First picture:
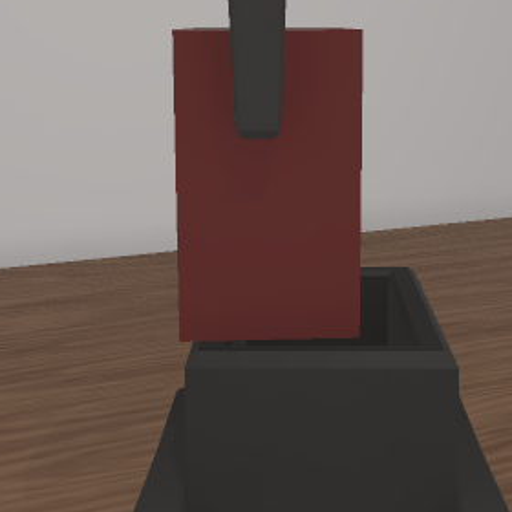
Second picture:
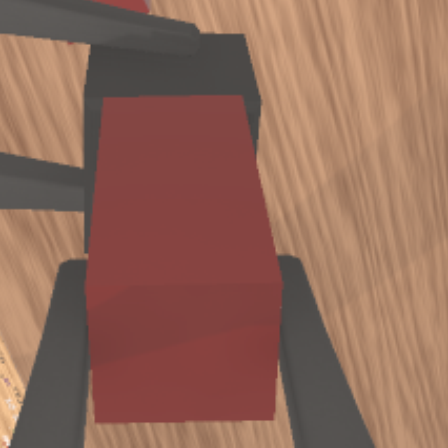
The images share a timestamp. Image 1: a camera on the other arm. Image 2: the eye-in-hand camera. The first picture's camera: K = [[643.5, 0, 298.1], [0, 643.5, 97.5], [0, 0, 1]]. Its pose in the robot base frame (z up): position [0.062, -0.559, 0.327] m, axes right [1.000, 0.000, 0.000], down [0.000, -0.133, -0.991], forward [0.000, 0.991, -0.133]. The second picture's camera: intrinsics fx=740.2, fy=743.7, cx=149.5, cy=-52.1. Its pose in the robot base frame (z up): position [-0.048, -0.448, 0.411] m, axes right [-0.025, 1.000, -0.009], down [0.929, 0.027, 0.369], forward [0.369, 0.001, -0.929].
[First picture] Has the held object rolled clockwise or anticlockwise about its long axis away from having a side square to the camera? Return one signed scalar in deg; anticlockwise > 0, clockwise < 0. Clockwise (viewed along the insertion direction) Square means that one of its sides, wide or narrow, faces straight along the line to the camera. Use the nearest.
0.0
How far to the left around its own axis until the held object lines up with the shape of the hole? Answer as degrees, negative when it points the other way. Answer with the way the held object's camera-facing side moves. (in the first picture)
2.6
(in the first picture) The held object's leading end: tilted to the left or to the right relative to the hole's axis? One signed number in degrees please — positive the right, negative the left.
0.0
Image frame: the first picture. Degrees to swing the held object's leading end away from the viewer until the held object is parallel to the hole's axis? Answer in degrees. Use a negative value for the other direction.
0.0
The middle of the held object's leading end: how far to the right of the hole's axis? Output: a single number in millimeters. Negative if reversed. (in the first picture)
-9.5
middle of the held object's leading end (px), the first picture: (269, 300)
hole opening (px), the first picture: (319, 302)
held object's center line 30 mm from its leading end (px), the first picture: (269, 147)
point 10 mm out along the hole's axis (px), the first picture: (319, 252)
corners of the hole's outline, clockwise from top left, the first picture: (245, 271), (388, 271), (413, 342), (230, 342)
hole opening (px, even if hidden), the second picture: (169, 187)
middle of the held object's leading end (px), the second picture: (173, 153)
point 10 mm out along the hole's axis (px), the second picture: (170, 217)
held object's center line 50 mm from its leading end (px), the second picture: (183, 345)
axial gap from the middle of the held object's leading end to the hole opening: 0.1 mm
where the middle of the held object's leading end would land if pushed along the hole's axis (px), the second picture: (173, 153)
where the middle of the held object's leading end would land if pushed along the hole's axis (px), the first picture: (269, 301)
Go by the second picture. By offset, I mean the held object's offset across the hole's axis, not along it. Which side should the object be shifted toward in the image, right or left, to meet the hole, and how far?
Left, 1.3 mm
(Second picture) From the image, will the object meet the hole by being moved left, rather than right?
Yes
